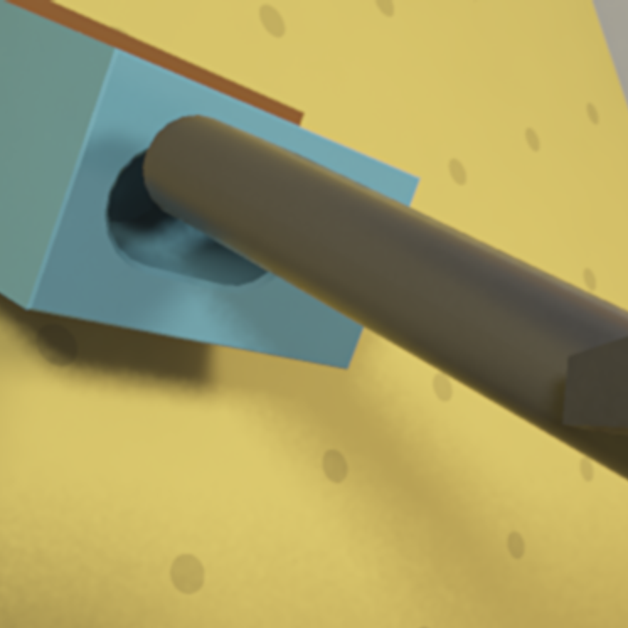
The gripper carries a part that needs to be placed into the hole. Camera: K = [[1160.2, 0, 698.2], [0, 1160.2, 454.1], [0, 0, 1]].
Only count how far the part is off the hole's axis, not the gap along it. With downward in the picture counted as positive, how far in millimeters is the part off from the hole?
-6.2 mm
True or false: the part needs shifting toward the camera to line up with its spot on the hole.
False
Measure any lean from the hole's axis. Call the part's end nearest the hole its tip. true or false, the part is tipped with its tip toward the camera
false
